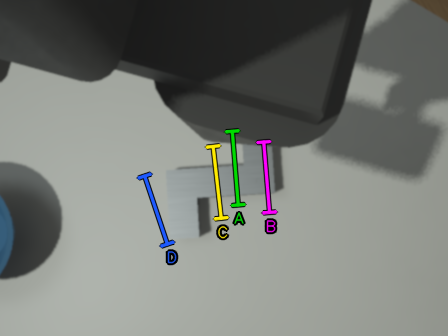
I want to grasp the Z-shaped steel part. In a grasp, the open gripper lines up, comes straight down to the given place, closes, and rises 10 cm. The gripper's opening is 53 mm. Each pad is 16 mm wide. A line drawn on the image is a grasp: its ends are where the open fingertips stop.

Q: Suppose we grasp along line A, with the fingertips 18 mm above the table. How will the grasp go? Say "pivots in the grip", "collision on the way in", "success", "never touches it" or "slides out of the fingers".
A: never touches it
